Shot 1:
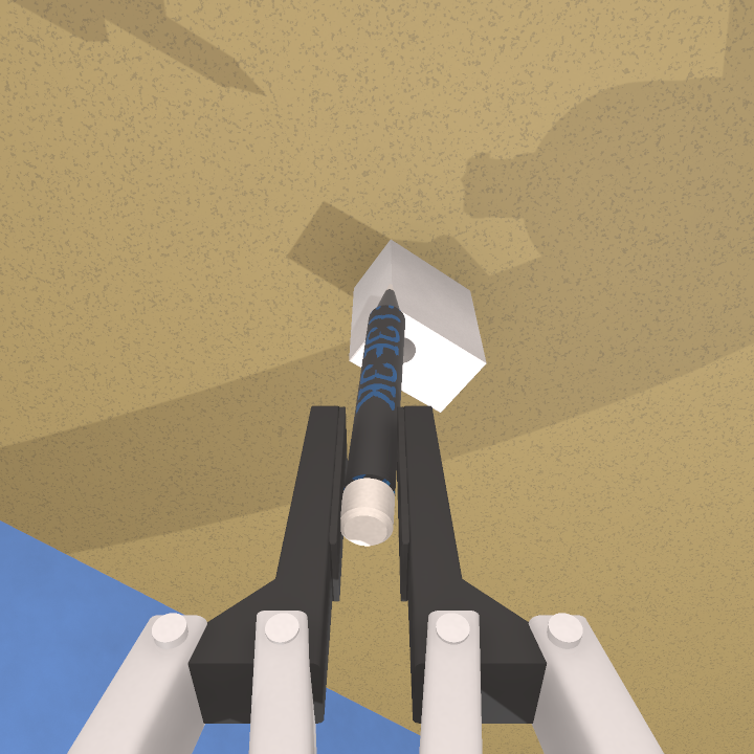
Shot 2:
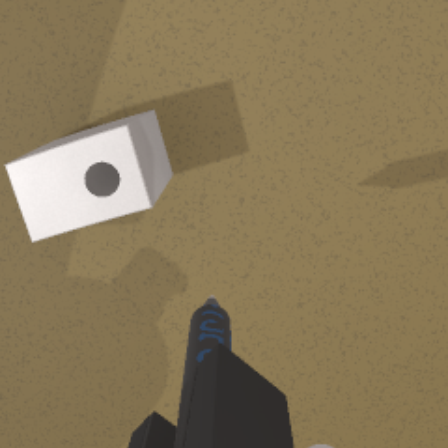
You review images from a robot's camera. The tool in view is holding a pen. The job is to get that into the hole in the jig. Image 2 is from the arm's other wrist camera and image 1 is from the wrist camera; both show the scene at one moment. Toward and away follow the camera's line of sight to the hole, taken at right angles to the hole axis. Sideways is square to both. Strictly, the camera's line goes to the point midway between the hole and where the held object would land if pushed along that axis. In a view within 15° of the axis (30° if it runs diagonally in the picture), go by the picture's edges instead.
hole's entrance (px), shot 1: (400, 350)
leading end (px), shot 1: (390, 285)
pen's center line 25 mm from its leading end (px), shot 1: (385, 331)
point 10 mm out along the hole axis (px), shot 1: (400, 366)
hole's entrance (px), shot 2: (102, 179)
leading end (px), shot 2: (212, 296)
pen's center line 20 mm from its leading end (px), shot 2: (210, 323)
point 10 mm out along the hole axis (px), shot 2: (94, 186)
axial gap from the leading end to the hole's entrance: 34.1 mm
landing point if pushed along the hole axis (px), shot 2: (218, 256)
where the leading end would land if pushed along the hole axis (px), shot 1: (389, 235)
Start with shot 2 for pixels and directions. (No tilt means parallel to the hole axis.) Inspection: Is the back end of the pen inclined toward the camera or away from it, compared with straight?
The back end is inclined 3° toward the camera.
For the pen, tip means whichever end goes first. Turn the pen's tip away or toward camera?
toward
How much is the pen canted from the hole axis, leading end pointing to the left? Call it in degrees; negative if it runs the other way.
1
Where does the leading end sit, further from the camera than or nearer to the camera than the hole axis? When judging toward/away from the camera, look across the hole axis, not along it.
further
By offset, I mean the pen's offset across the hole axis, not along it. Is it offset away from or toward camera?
Away
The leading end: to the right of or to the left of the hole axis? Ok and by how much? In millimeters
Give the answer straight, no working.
43.2 mm right
